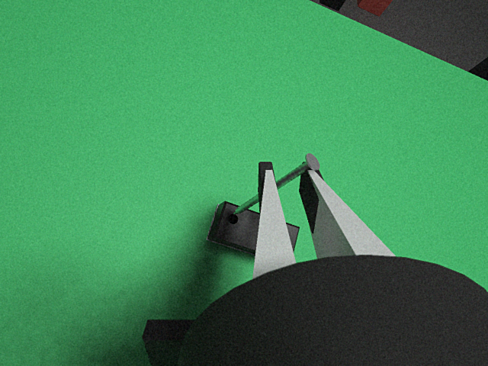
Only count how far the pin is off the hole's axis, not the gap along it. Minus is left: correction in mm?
2 mm
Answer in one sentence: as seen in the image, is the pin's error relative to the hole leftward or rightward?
Its error is leftward.
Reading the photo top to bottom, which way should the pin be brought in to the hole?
Toward the bottom
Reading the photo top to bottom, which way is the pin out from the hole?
Toward the top
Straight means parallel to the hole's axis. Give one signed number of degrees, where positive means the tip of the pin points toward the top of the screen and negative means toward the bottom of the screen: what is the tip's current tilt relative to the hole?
-18
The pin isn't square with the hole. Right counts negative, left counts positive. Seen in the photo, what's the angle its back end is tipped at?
-23°
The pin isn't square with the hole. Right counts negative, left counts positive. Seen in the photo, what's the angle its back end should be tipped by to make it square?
23°
